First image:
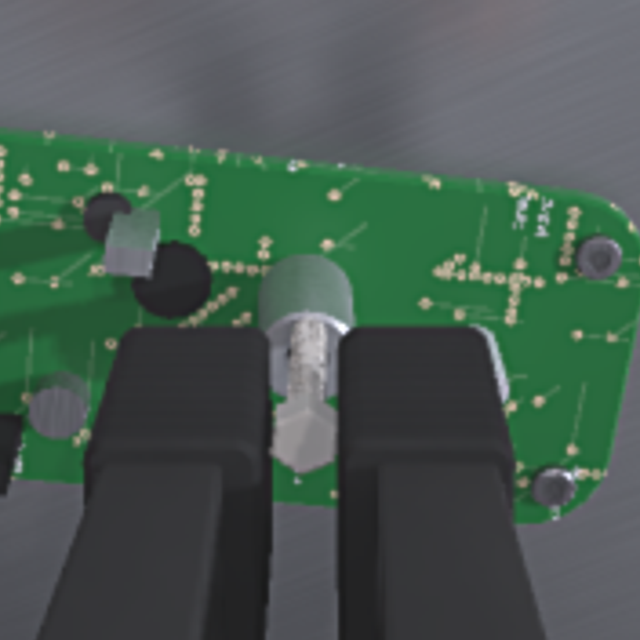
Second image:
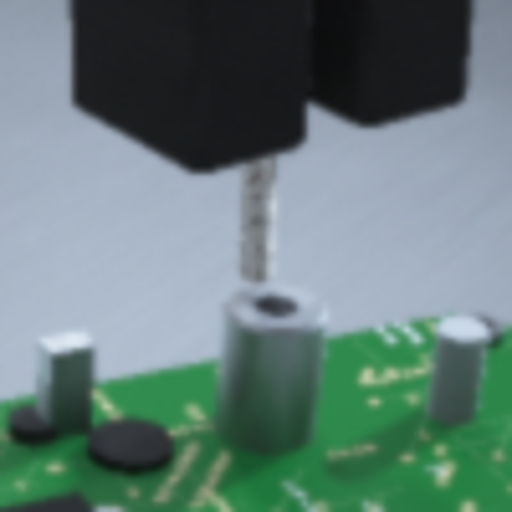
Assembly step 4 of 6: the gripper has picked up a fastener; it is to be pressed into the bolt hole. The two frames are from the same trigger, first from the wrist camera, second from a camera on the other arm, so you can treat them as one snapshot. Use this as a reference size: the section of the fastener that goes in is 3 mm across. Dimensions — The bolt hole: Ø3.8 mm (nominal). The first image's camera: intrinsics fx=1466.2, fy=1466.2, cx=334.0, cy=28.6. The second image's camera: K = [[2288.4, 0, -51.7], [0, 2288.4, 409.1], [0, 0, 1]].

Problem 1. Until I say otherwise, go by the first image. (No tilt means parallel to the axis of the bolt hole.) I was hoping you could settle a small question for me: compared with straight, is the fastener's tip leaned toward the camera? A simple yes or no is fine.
No

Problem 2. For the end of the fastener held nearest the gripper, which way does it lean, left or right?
left

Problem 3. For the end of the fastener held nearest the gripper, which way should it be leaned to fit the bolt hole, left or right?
right

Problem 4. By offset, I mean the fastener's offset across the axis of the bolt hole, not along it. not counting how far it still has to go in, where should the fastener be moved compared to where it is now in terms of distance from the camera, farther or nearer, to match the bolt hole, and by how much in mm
farther, 3.2 mm

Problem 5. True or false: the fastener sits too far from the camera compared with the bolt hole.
False
